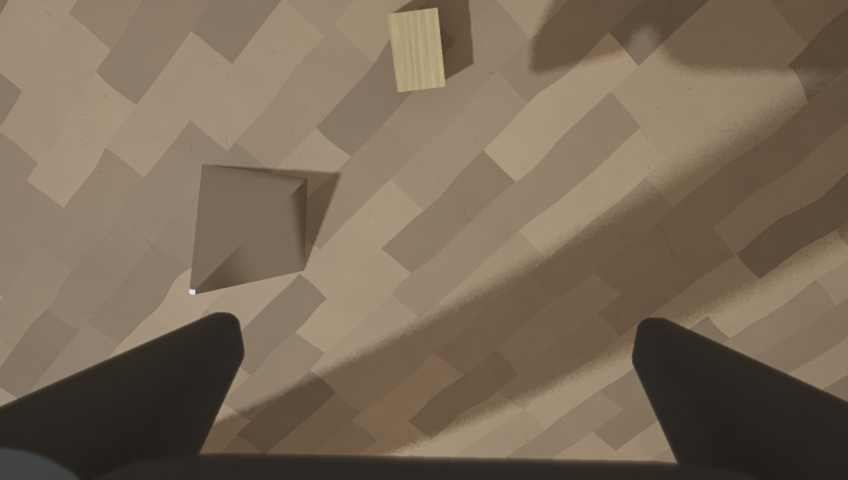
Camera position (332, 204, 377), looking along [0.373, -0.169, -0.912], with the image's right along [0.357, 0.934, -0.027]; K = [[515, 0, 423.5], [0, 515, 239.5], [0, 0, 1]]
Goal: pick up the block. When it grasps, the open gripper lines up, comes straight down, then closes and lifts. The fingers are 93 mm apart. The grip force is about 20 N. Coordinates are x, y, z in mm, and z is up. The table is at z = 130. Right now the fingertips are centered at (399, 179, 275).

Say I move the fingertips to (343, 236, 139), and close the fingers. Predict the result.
A finger hits the block on the way in.
